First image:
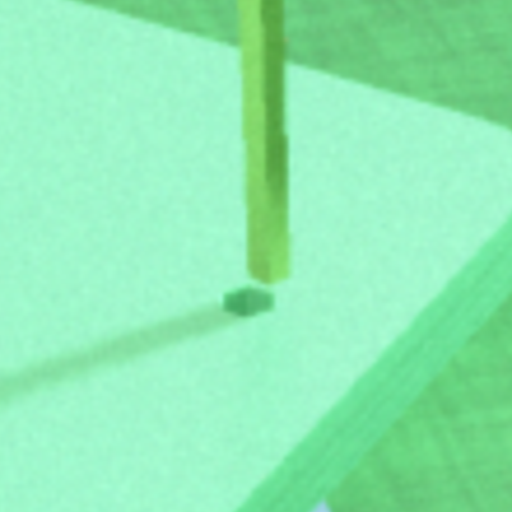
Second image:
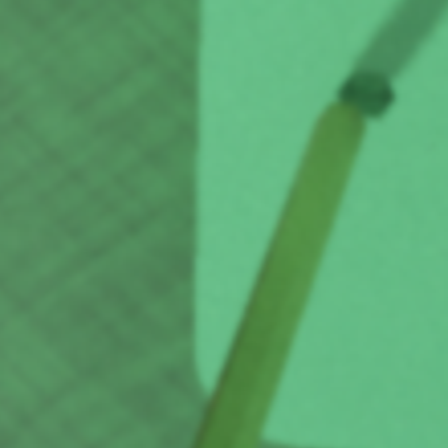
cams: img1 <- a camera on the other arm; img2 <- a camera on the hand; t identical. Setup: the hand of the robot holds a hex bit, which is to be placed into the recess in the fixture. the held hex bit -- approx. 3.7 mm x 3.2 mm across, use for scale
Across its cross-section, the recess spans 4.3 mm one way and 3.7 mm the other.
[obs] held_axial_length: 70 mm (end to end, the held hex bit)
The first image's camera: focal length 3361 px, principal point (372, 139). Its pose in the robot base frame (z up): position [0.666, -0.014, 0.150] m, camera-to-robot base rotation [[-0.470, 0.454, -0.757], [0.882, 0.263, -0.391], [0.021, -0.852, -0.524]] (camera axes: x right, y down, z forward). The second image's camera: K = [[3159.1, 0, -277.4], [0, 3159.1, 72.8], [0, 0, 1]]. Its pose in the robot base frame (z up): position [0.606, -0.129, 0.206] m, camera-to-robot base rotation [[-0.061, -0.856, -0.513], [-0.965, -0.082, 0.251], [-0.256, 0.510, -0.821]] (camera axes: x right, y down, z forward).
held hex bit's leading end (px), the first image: (269, 271)
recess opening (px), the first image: (247, 300)
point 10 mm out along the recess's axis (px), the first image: (247, 188)
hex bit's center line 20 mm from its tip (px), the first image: (263, 63)
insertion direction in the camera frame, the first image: [-0.02, 0.85, 0.52]
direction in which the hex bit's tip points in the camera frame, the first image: [0.00, 0.76, 0.65]
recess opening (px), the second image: (366, 95)
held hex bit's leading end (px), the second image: (342, 122)
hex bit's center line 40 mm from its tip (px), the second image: (249, 379)
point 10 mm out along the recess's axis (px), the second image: (353, 170)
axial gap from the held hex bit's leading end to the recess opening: 3 mm
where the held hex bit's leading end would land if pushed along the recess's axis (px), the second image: (345, 102)
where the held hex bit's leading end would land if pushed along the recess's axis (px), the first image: (269, 301)

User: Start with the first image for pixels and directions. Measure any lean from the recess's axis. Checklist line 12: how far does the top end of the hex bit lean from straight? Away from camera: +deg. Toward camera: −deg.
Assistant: -9°

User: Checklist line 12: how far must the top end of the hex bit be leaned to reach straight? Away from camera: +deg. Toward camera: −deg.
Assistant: 9°

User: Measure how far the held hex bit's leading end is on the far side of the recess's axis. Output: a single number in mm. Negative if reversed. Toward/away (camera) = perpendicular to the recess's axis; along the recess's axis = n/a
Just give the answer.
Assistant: 0
